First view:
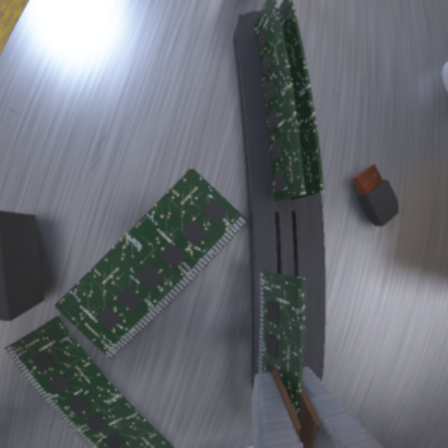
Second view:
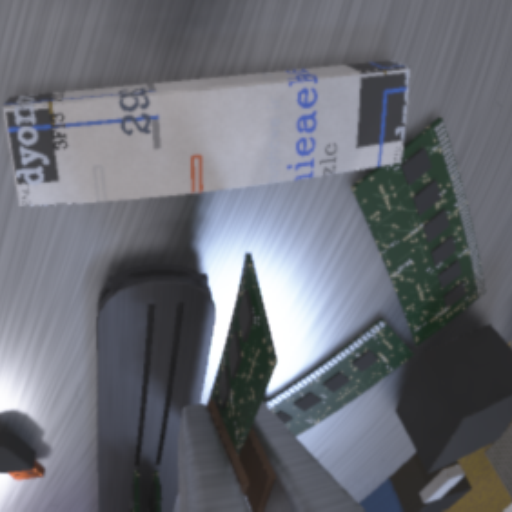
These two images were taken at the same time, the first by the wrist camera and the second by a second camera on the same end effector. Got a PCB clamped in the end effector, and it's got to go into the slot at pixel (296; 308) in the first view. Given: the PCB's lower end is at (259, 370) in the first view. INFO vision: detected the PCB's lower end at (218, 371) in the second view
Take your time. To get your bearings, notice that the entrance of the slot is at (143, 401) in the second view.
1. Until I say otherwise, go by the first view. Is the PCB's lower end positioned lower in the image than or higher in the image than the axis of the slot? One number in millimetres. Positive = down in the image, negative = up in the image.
+25.7

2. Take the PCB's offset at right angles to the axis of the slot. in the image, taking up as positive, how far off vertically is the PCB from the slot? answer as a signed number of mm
-25.7 mm

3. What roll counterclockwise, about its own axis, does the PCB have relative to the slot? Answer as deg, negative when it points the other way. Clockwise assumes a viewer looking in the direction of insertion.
-2

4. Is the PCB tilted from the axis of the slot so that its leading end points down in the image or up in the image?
Down

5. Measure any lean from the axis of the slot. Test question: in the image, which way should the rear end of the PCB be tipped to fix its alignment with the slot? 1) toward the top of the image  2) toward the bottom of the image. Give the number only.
2

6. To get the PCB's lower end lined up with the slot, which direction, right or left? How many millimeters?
Right, 20.1 mm

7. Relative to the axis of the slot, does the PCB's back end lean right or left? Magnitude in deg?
Right, 5 degrees

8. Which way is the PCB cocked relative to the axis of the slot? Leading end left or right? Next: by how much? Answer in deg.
Left, 5 degrees
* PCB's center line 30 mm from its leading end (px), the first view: (290, 396)
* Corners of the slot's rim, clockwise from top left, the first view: (291, 214), (295, 214), (296, 390), (292, 390)
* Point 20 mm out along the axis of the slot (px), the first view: (315, 318)
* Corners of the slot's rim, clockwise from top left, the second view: (147, 308), (154, 308), (139, 463), (134, 463)
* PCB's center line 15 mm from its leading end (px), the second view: (221, 410)
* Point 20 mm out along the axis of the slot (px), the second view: (146, 447)
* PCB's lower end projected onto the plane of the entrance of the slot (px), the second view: (213, 350)
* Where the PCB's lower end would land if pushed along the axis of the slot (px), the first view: (254, 363)
